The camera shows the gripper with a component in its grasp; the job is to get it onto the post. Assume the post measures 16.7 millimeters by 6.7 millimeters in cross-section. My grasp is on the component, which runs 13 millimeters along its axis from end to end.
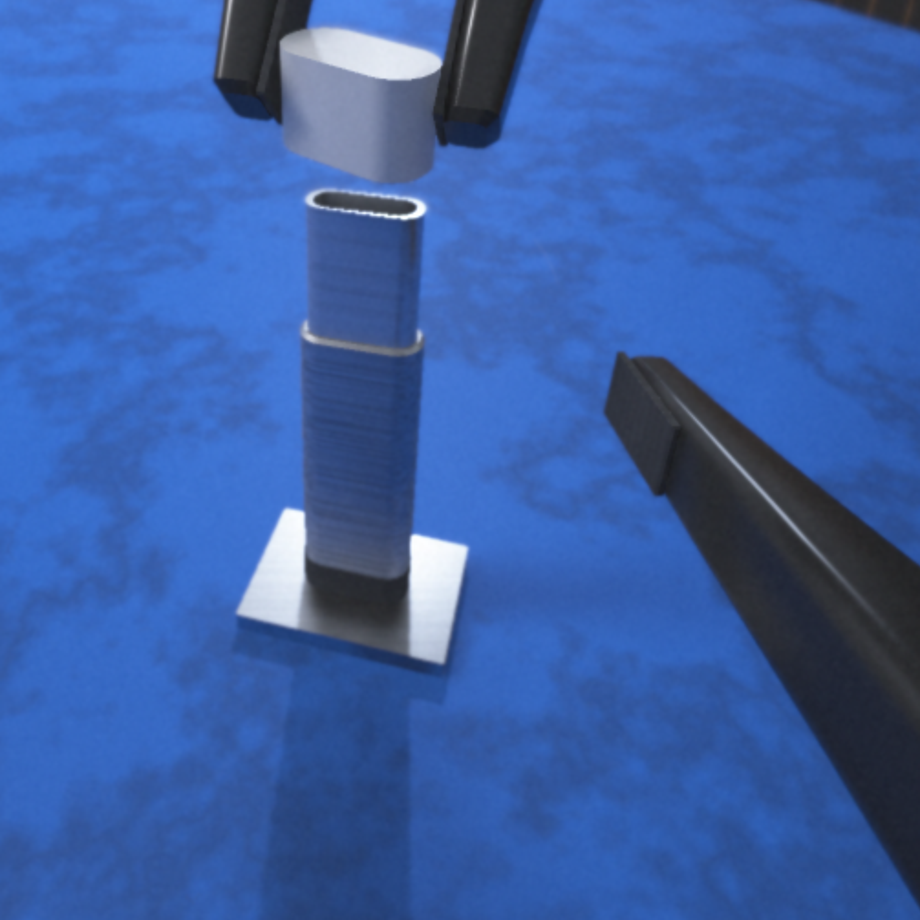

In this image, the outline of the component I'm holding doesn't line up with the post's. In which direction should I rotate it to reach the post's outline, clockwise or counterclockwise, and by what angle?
Counterclockwise, 21°.
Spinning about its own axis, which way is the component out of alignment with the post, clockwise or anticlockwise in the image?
It's out clockwise.
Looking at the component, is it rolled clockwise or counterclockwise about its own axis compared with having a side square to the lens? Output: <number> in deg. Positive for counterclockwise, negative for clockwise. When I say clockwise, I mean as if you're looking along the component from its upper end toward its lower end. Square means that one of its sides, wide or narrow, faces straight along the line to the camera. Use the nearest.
-36
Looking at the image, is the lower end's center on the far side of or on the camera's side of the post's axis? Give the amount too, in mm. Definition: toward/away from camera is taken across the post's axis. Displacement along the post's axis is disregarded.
5.3 mm to the camera's side
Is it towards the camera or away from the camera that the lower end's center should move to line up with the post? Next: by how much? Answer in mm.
5.3 mm away
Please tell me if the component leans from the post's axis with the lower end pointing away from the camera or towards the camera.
Away
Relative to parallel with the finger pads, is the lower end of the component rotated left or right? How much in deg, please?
0°
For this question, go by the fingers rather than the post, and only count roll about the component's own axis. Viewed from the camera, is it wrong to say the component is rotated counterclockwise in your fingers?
Yes
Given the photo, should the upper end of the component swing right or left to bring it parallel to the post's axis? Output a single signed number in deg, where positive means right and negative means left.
0
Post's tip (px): (365,203)
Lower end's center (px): (356,153)
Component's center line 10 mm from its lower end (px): (358,77)
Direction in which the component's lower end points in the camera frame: [-0.01, 0.82, 0.57]
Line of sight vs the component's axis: 64°
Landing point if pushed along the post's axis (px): (355,219)
